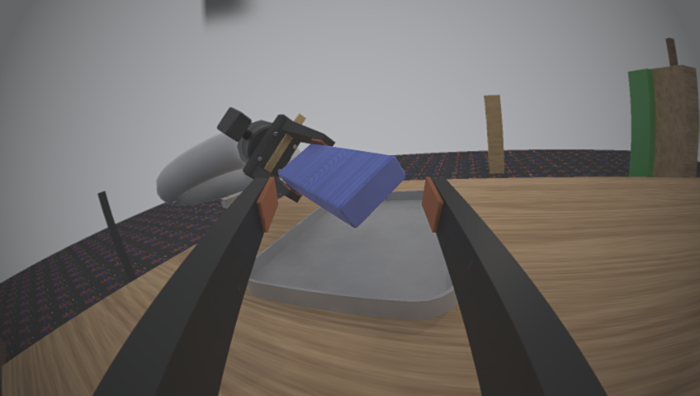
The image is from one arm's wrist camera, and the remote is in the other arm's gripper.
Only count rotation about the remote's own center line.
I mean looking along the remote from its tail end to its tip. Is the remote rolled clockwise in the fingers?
No

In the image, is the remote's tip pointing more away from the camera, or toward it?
Toward
